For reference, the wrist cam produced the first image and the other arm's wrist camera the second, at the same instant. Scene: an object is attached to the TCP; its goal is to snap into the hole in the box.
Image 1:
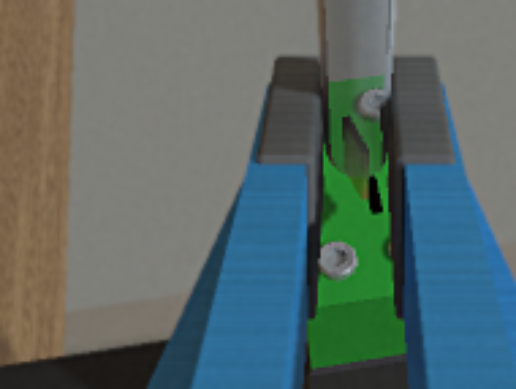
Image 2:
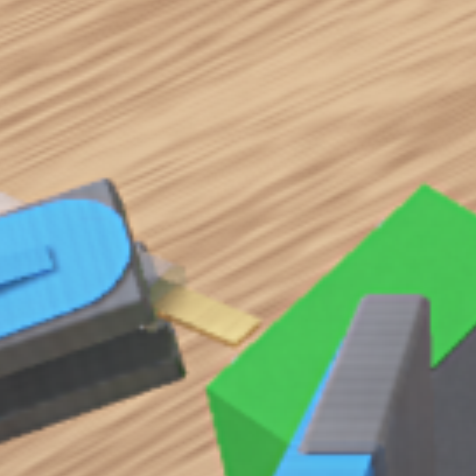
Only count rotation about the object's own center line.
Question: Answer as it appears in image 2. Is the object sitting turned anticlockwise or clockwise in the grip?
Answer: clockwise
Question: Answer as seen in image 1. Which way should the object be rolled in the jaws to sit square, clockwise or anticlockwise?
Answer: clockwise
